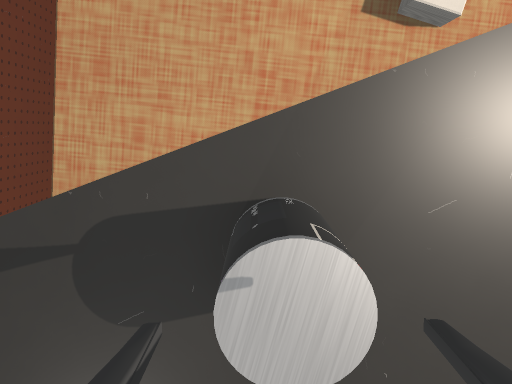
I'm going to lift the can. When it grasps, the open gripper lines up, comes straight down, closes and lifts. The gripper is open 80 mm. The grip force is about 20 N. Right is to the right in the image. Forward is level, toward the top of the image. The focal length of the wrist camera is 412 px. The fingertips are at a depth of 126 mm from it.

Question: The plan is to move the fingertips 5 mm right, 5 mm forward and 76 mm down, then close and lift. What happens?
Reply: It slips out as the fingers close.
